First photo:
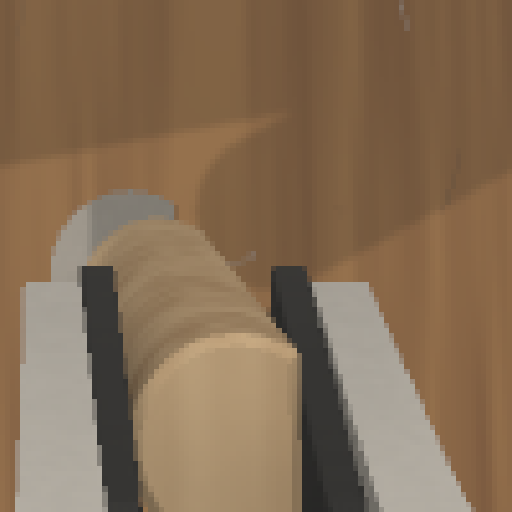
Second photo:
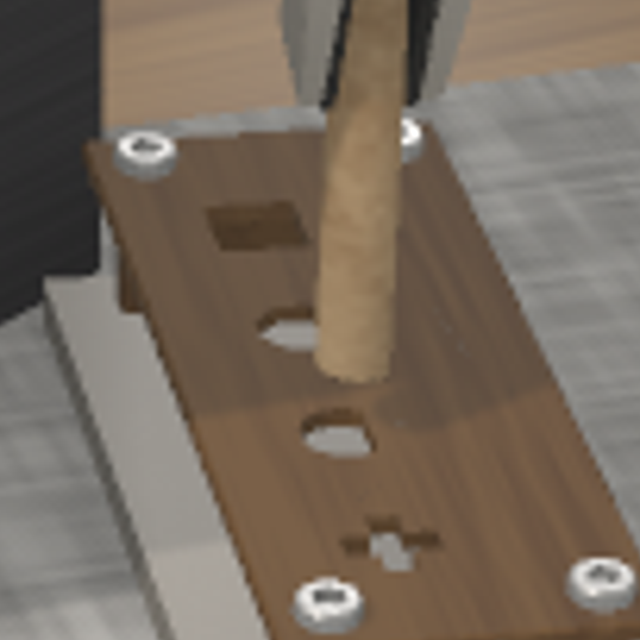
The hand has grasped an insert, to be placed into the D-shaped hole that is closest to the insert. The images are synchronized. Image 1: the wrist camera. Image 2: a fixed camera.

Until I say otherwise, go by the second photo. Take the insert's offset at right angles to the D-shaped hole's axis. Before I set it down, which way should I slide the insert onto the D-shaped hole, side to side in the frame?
Left
